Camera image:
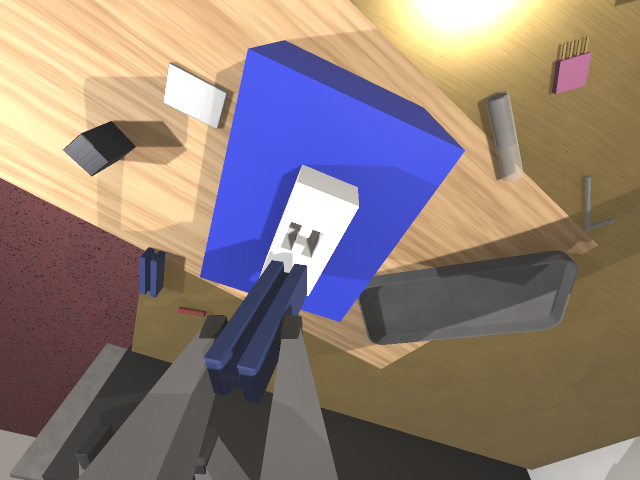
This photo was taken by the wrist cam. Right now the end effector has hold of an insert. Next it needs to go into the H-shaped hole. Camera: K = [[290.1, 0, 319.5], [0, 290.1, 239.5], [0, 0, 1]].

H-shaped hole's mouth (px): (301, 240)
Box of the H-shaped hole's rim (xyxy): [280, 222, 324, 256]
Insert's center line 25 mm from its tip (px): (275, 302)
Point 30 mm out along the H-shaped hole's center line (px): (295, 272)
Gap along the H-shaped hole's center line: 20.1 mm
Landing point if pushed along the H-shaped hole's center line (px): (294, 255)
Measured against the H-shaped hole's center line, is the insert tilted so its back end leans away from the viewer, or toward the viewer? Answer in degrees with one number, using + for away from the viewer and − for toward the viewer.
-5
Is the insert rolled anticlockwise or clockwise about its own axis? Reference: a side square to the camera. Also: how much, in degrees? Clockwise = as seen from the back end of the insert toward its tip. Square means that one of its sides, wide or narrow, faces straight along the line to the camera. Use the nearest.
Anticlockwise, 25°
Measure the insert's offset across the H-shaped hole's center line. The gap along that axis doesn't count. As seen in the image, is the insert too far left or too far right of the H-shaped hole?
Too far left
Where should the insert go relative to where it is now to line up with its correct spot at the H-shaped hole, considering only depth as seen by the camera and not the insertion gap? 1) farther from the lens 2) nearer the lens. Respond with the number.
2
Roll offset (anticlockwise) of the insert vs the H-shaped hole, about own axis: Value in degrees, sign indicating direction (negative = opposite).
22
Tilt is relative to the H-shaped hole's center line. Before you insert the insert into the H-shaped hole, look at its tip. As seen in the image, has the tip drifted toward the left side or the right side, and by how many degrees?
The right side, 11 degrees
